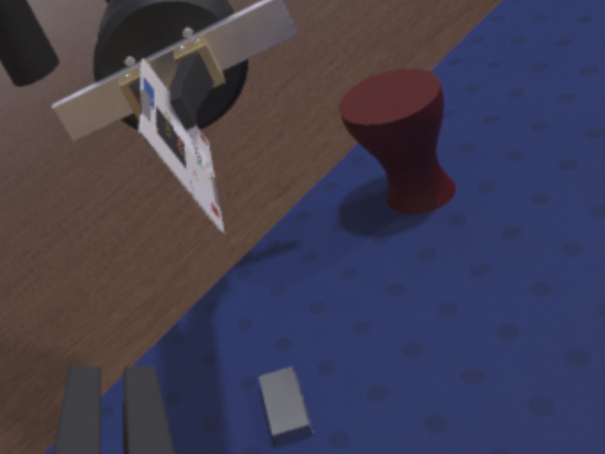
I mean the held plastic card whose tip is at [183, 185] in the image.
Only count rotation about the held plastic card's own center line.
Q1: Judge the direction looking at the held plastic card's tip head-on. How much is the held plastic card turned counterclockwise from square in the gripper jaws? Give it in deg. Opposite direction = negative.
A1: 9
